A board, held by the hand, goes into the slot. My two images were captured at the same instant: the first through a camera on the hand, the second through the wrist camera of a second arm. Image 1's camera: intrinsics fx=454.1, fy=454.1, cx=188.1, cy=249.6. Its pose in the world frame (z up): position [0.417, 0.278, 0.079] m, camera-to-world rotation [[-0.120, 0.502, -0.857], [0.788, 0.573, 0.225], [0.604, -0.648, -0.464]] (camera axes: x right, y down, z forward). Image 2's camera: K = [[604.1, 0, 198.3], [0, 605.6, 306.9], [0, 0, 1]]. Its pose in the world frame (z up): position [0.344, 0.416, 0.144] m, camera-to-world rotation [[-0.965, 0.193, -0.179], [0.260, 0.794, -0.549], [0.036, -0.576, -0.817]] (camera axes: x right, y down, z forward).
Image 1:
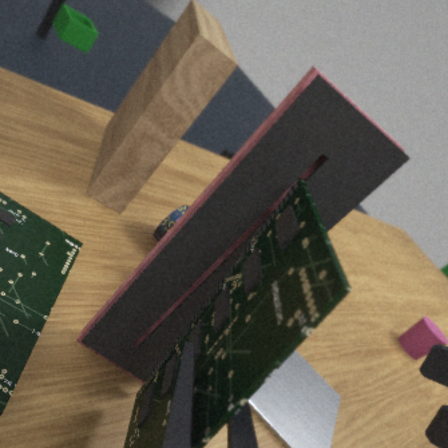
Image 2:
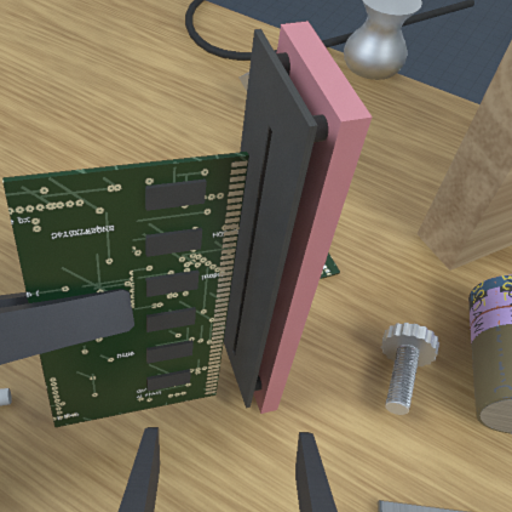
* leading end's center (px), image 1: (208, 301)
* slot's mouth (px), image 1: (212, 269)
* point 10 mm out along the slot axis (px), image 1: (210, 287)
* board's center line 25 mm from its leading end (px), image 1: (204, 356)
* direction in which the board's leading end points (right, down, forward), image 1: [0.08, -0.46, 0.88]
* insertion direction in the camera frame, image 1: [0.12, -0.50, 0.86]
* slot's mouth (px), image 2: (247, 266)
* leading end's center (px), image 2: (228, 297)
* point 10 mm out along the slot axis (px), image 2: (213, 273)
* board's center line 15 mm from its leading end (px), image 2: (176, 305)
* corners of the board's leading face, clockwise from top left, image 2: (246, 160), (248, 164), (216, 391), (215, 387)
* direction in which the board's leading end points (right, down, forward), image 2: [0.96, -0.16, 0.23]
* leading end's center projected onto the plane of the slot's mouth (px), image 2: (250, 293)
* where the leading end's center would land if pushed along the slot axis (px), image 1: (210, 289)

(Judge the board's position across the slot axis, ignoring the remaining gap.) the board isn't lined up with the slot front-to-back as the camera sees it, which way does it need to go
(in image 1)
forward, toward the camera

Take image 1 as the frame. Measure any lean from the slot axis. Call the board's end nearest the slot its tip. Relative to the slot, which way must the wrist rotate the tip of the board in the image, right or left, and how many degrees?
Right, 2 degrees

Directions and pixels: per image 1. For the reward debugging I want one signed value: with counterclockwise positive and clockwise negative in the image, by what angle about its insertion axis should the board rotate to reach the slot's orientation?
-7°

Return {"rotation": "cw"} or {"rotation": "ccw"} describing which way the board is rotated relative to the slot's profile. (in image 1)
{"rotation": "ccw"}

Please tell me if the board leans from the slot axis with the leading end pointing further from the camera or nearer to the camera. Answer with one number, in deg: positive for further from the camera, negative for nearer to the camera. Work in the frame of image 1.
3

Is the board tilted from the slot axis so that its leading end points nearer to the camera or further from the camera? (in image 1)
further

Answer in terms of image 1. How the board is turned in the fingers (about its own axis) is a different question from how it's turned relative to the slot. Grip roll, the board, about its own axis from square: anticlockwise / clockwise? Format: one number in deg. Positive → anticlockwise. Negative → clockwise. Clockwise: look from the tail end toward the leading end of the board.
-30

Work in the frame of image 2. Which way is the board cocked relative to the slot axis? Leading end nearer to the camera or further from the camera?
further

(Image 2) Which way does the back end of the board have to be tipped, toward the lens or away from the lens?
Away from the lens
